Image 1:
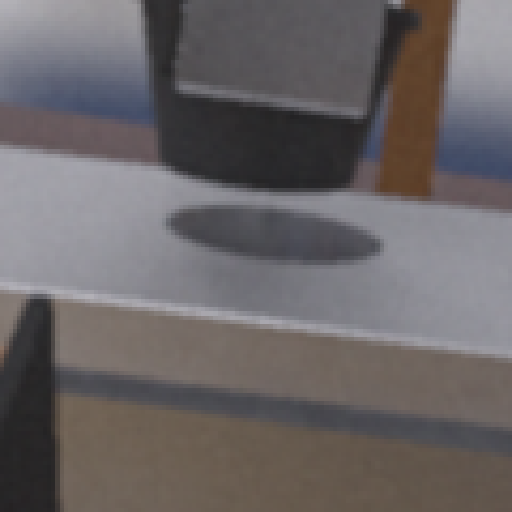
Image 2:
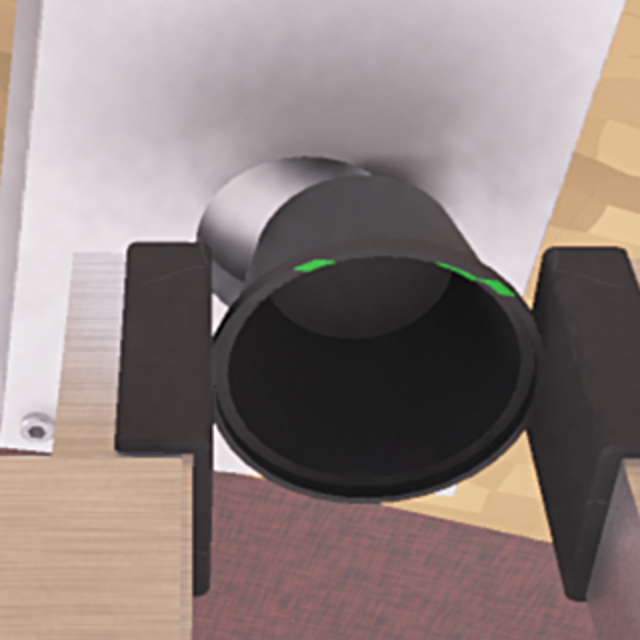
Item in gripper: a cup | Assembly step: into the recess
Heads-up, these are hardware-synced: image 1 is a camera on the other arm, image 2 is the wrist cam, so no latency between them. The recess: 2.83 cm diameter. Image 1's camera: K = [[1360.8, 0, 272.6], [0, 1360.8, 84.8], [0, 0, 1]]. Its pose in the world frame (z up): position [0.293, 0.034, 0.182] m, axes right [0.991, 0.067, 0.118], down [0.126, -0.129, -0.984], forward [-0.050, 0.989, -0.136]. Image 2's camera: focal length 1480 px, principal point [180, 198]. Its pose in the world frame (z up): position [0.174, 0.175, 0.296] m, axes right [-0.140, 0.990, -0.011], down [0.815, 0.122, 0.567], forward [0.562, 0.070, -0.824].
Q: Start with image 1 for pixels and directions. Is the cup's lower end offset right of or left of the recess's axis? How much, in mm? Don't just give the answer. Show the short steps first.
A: Leading end at [255, 170], recess at [273, 232]
Gap along the axis ≈ 6.5 mm
Pushed straight in, it lands at [250, 218]
Its miss has a component of 25.1 px left
Scale that way ≈ 7.6 px/mm
Offset = 25.1 / 7.6 = 3.3 mm
Answer: left, 3.3 mm
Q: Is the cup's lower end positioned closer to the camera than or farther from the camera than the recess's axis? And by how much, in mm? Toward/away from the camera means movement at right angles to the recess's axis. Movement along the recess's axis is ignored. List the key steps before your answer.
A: Image 1: leading end at [255, 170], recess at [273, 232]
Image 2: leading end at [357, 260], recess at [302, 246]
Let g be the gap along the axis, d the offset away from image 1's camera, and s the offset to the right in image 1
s ≈ -3.3 mm
In image 1 it looks 7.8 mm out along the axis: 0.97 g + 0.24 d = 7.8
In image 2 it looks 6.7 mm across the axis (right is positive): 0.98 d - 0.22 s = 6.7
Solving: g = 6.5 mm, d = 6.1 mm
Answer: farther, 6.1 mm
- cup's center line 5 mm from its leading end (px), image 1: [260, 133]
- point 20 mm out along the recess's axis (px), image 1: [292, 80]
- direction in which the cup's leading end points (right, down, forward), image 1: [-0.12, 0.98, 0.14]
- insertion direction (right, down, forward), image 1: [-0.12, 0.98, 0.14]
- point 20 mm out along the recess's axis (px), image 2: [311, 345]
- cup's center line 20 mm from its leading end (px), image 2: [372, 364]
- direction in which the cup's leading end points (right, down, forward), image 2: [0.01, -0.57, 0.82]
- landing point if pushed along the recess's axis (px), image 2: [352, 230]
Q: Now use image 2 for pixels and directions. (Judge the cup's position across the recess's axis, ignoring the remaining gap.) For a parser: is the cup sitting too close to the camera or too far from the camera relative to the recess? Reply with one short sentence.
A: It is too close to the camera.
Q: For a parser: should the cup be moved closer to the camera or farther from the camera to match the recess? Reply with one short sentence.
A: It should be moved farther from the camera.
